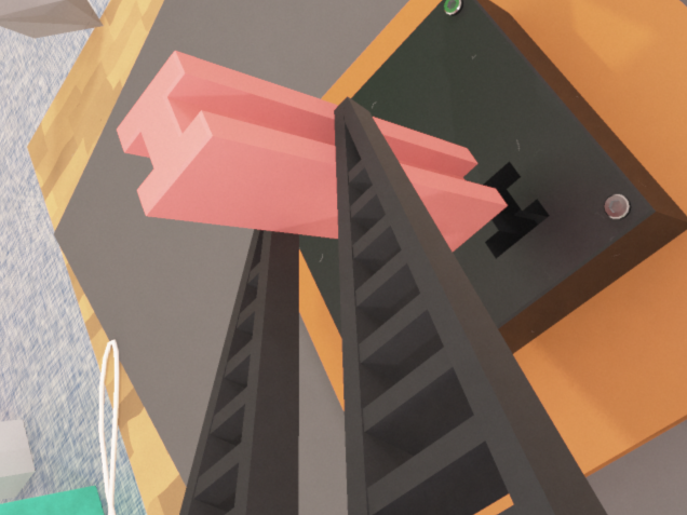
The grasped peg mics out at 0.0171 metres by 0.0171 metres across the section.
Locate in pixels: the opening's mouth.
[502, 209]
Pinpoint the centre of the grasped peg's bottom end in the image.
[460, 200]
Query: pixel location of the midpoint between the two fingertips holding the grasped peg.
[315, 149]
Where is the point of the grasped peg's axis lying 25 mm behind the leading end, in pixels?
[396, 185]
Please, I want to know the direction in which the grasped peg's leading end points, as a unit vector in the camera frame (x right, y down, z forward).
[0.67, 0.16, 0.73]
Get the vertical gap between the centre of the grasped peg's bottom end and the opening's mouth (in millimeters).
20.1
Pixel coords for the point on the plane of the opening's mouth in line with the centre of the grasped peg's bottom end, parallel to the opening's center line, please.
[502, 209]
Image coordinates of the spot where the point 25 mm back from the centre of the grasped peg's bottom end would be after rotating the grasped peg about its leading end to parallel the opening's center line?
[396, 185]
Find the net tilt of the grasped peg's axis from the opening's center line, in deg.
0
